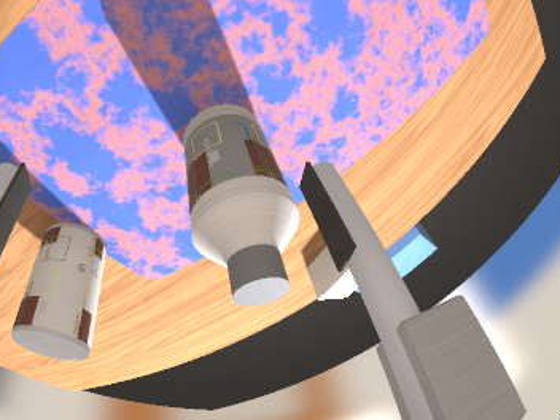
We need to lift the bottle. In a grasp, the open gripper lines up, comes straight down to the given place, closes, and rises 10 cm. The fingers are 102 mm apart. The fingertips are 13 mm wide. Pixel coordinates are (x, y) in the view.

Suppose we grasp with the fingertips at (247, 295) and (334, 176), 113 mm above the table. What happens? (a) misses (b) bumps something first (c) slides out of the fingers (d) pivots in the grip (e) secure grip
c
